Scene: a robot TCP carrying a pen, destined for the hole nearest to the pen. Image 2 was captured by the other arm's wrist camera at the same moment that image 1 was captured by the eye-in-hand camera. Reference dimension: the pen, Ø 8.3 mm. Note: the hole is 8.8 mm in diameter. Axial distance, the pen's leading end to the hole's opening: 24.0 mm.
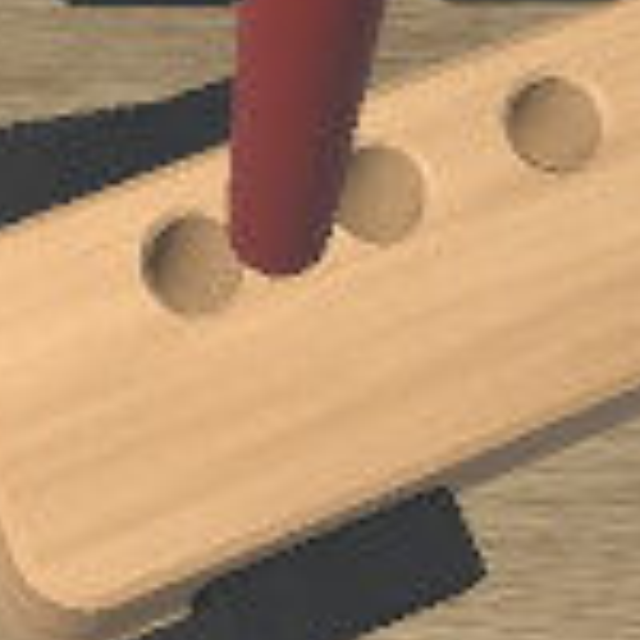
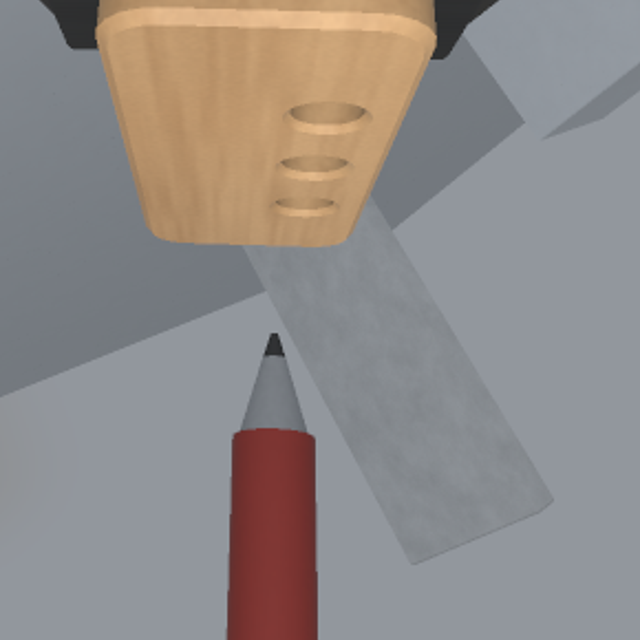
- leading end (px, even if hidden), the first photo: (275, 250)
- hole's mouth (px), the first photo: (197, 260)
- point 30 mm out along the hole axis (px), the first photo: (240, 170)
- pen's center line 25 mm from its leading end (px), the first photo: (285, 184)
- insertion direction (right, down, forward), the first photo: [-0.13, 0.36, 0.92]
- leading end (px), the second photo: (274, 334)
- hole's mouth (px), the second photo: (327, 118)
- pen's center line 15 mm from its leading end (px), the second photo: (273, 489)
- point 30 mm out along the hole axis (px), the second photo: (332, 394)
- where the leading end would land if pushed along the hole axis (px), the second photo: (275, 121)
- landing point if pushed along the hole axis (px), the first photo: (238, 315)
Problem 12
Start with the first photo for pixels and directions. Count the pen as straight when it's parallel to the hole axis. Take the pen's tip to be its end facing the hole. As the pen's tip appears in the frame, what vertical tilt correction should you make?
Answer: Tip tilted down
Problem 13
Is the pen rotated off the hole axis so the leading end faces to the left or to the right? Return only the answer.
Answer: right
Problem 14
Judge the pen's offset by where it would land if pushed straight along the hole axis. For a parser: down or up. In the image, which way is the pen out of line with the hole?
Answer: down
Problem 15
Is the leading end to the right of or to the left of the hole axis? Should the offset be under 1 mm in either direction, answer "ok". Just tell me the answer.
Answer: right
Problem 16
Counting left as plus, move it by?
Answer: 3.7 mm
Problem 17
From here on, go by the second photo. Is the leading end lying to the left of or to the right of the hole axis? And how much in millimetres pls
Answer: 6.0 mm left
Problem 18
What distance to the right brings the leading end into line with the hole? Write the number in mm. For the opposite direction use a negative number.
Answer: 6.0
